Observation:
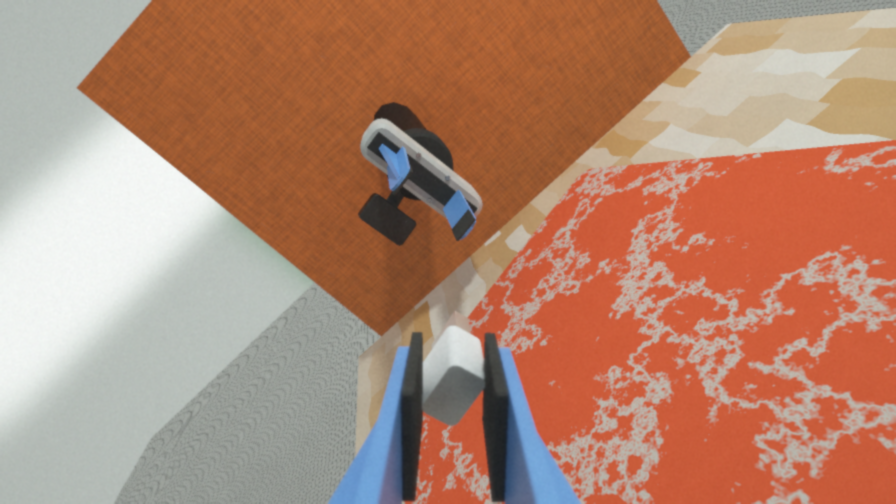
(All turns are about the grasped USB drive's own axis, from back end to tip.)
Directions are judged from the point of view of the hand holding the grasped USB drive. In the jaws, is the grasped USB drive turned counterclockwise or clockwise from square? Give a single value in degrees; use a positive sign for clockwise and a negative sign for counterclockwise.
31.6
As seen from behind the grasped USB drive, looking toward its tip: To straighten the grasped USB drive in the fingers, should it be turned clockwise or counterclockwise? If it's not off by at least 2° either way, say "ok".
Counterclockwise
